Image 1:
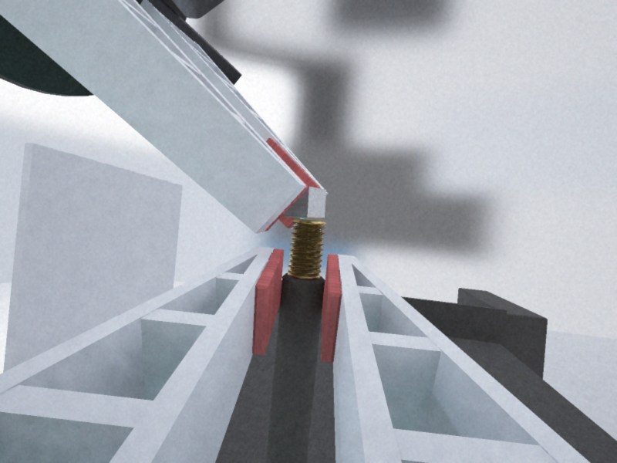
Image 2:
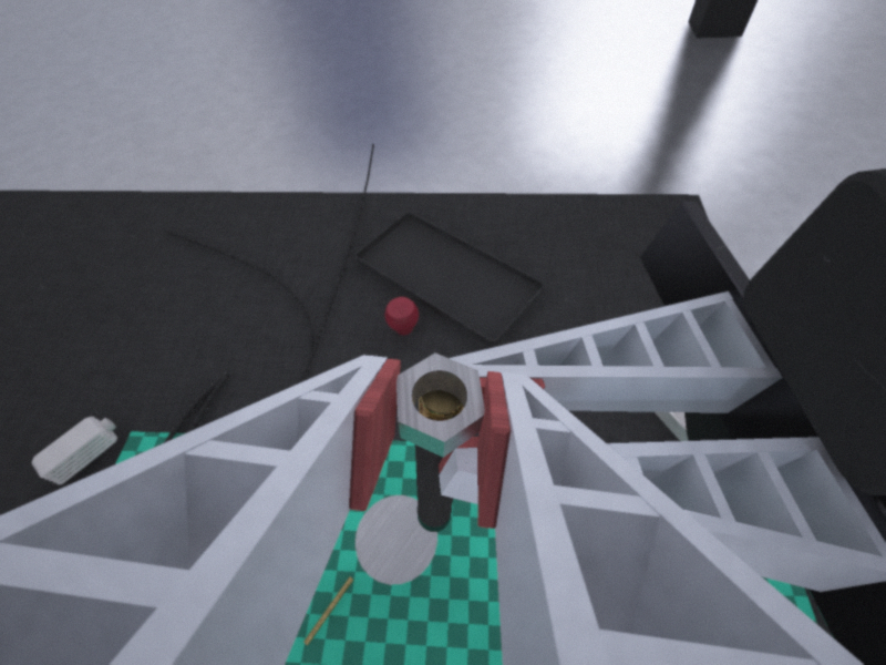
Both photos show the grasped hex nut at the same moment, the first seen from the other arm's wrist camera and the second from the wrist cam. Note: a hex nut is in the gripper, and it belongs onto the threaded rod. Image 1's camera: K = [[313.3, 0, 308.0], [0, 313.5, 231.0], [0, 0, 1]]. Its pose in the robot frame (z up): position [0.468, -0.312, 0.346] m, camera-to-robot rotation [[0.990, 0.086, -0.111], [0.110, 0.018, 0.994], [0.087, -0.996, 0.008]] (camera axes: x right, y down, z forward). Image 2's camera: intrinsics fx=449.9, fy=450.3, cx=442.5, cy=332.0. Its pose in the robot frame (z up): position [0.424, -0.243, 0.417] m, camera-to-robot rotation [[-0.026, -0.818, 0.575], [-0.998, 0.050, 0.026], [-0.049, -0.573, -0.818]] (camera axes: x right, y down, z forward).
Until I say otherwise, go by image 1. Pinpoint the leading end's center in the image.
(292,217)
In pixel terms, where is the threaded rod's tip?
(309,220)
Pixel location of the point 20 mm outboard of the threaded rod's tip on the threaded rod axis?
(317,132)
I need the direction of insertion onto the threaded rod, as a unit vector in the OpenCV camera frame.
[-0.09, 0.99, 0.08]
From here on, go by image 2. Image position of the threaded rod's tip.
(442,392)
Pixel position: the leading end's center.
(438,413)
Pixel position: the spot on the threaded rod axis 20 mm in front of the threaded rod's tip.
(447,320)
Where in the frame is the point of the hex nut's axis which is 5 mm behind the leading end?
(439,400)
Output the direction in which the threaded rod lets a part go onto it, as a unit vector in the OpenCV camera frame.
[-0.03, 0.59, 0.81]
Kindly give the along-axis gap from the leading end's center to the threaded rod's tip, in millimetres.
0.4
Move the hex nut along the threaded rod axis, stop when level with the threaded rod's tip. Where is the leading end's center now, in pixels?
(438,414)
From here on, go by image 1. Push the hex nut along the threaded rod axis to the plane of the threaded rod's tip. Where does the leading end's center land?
(292,218)
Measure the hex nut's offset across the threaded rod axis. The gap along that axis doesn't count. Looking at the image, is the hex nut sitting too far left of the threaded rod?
Yes
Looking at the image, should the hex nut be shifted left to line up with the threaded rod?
No
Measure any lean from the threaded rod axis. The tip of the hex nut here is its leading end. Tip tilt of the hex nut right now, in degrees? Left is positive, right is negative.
-2°
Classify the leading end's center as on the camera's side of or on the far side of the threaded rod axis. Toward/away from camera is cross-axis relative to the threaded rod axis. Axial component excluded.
Far side
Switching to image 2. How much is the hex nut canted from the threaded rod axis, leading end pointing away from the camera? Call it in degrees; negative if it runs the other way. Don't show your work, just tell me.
2
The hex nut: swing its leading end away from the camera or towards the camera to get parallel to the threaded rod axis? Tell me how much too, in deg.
2° towards
